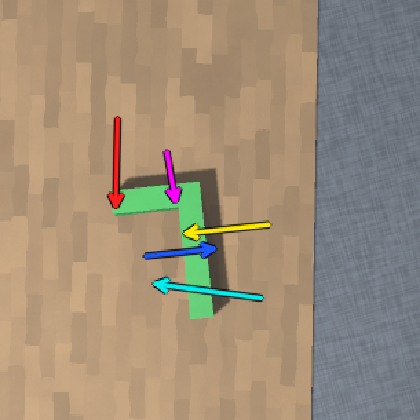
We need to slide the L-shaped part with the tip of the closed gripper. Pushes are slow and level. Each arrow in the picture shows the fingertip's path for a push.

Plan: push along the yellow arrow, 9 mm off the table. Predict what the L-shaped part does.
It slides along with almost no turn.
